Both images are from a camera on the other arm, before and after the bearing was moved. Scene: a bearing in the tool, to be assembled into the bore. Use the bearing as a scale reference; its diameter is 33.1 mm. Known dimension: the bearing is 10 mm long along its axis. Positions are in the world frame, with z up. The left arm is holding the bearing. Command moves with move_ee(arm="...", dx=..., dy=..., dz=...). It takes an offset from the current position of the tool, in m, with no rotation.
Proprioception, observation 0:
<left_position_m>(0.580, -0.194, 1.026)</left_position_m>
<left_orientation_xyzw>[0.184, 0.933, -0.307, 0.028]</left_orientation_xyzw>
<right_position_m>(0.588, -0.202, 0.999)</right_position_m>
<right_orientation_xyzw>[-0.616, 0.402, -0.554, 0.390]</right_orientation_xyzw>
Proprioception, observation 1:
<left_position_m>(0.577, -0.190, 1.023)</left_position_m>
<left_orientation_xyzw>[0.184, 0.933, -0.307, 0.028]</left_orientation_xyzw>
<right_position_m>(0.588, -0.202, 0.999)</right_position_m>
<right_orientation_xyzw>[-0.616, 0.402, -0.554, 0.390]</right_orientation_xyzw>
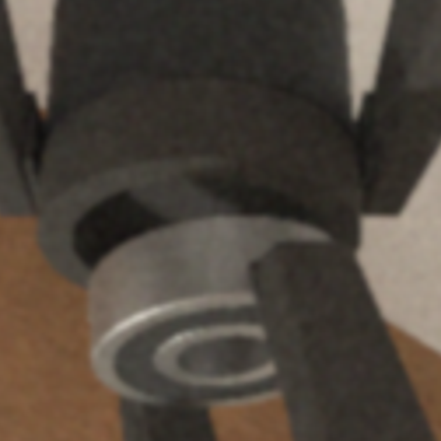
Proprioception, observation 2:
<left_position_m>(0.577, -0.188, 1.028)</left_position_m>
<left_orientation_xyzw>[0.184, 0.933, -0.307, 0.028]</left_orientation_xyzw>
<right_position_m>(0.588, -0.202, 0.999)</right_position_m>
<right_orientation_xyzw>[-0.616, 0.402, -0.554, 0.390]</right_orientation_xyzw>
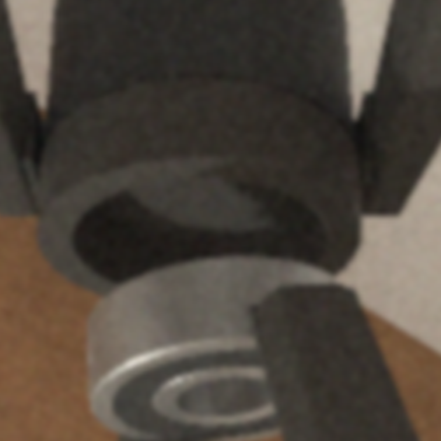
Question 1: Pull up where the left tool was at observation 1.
(0.577, -0.190, 1.023)
